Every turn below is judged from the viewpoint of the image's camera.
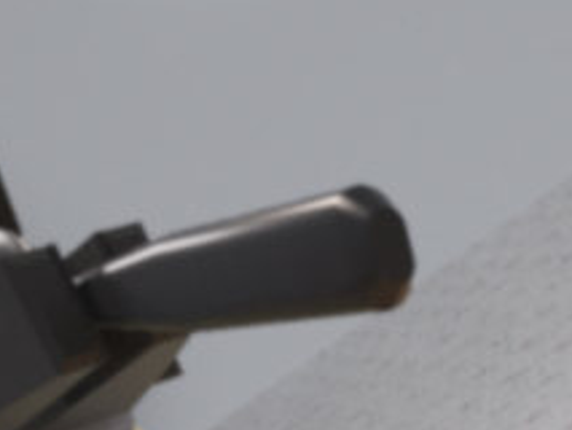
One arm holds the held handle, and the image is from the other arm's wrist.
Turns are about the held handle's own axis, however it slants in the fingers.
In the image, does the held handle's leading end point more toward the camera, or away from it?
Toward
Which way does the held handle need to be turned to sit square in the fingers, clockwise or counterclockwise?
Counterclockwise
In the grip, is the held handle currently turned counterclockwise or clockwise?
Clockwise
